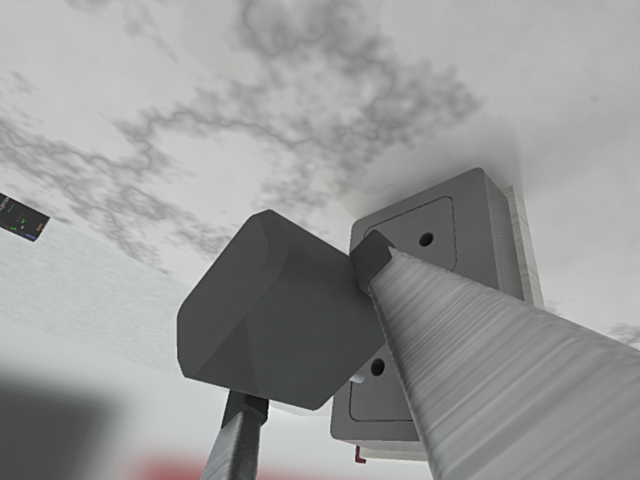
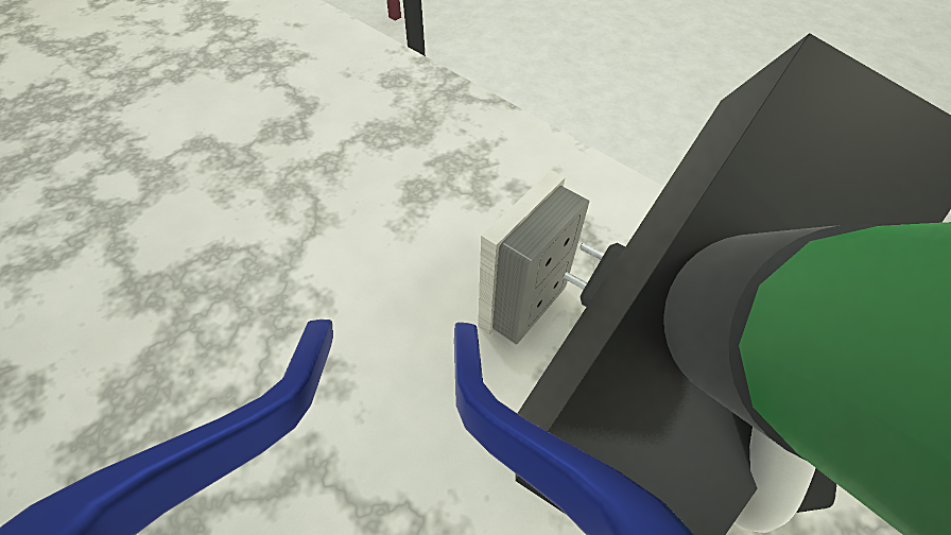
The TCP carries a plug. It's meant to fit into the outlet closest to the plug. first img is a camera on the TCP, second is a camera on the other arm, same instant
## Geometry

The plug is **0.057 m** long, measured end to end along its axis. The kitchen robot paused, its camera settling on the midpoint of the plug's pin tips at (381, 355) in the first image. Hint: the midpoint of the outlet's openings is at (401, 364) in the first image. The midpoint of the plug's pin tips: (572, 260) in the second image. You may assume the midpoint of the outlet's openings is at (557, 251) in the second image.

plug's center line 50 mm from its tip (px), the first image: (244, 297)
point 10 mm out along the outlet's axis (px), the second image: (572, 260)
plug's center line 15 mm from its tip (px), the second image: (596, 272)
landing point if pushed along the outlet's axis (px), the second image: (557, 251)
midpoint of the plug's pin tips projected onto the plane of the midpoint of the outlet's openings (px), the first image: (401, 365)
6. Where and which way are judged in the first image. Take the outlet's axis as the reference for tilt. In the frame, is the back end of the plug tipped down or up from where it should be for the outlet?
down
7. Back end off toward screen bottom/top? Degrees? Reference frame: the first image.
Toward screen bottom, 2.5°
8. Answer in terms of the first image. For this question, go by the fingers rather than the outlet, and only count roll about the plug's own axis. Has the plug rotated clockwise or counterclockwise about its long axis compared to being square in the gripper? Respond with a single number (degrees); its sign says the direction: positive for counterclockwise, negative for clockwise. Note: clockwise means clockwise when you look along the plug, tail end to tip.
0.0
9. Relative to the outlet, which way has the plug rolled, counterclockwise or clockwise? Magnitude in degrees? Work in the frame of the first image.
counterclockwise, 34.3°
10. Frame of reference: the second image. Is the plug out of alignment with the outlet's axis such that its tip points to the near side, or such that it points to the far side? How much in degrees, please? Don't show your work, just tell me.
far side, 0.9°
